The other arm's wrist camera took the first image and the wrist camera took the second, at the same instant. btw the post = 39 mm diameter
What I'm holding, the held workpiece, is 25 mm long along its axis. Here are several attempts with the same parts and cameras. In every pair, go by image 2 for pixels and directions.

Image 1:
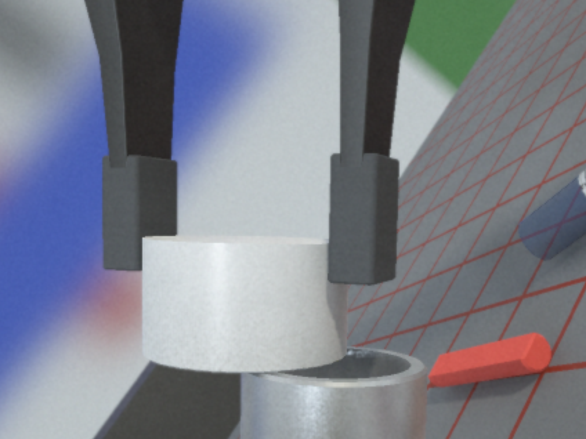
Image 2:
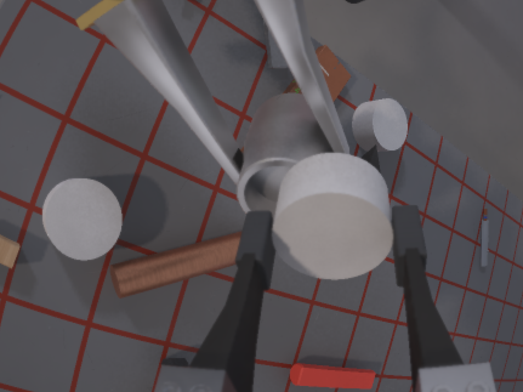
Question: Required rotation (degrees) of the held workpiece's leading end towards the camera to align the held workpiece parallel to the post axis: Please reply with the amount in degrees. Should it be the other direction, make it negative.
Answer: 0
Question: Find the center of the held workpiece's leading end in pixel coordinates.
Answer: [333, 197]
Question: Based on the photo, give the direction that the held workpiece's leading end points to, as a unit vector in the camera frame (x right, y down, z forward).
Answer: [0.01, -0.56, 0.83]

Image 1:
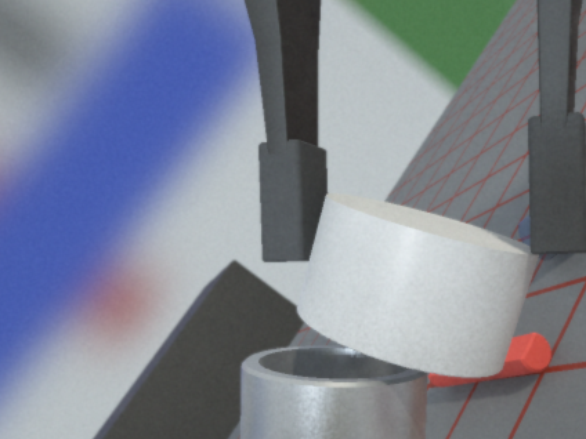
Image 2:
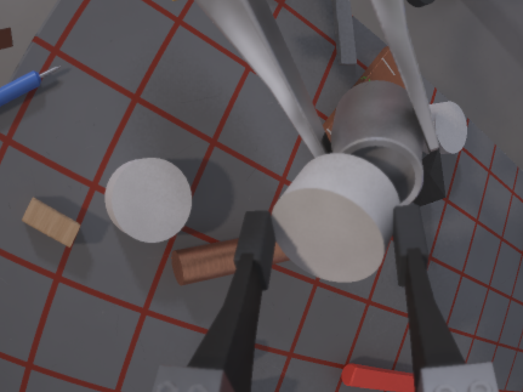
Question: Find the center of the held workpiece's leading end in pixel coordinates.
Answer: [347, 200]
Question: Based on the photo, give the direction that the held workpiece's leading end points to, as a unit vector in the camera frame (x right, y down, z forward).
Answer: [0.33, -0.49, 0.80]

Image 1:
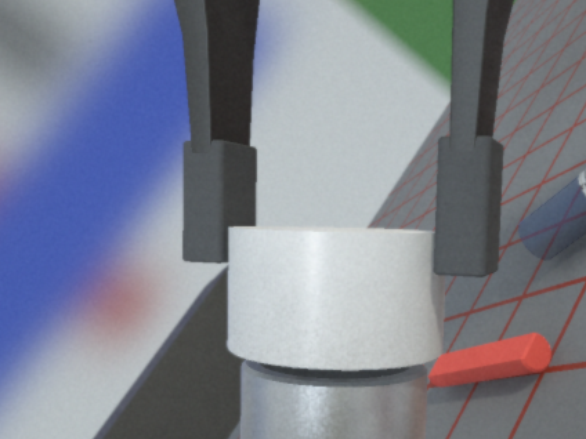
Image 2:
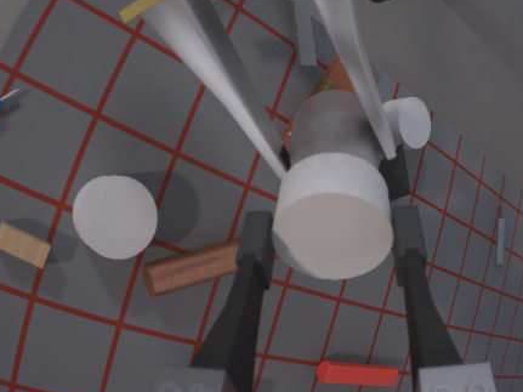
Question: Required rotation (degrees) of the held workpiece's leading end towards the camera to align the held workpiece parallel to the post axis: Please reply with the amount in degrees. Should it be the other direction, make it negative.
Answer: 0
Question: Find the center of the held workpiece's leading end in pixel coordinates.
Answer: [333, 197]
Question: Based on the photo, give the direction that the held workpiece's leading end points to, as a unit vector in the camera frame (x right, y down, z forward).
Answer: [0.01, -0.56, 0.83]

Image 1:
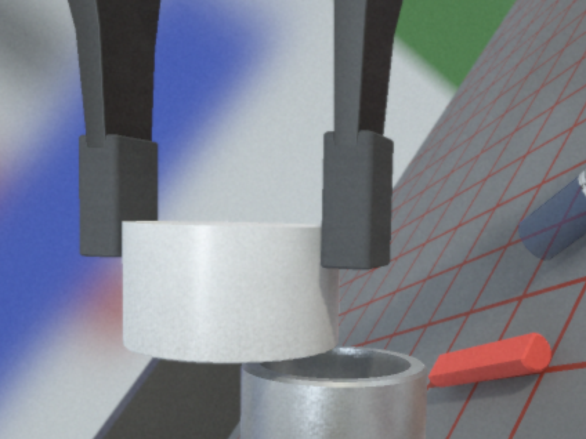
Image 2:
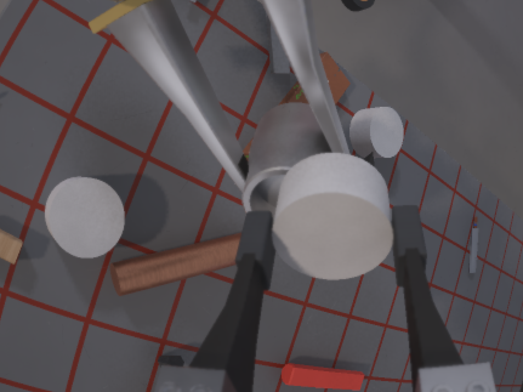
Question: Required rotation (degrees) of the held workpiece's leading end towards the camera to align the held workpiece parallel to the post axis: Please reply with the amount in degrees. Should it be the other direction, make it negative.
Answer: 0
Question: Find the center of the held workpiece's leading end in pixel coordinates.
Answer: [333, 197]
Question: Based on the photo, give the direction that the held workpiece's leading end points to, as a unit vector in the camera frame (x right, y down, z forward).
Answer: [0.01, -0.56, 0.83]

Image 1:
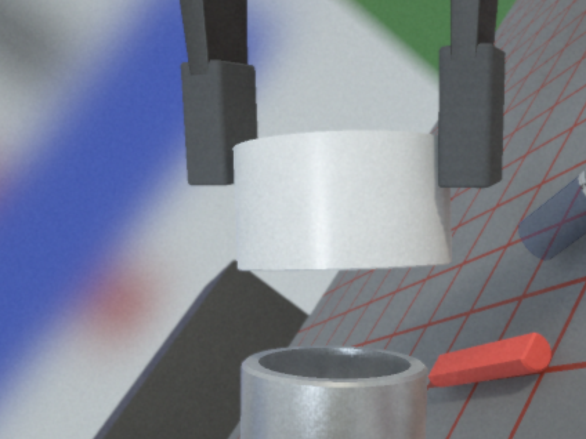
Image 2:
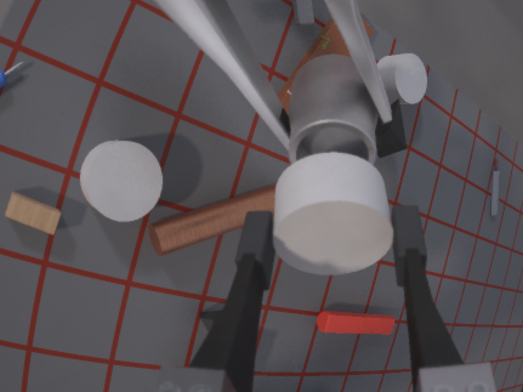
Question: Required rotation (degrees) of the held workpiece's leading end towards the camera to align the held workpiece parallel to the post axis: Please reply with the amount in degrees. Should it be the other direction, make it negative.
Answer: -1
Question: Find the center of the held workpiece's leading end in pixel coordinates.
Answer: [330, 193]
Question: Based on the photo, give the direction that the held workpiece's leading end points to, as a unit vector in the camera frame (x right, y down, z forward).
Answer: [-0.06, -0.67, 0.74]
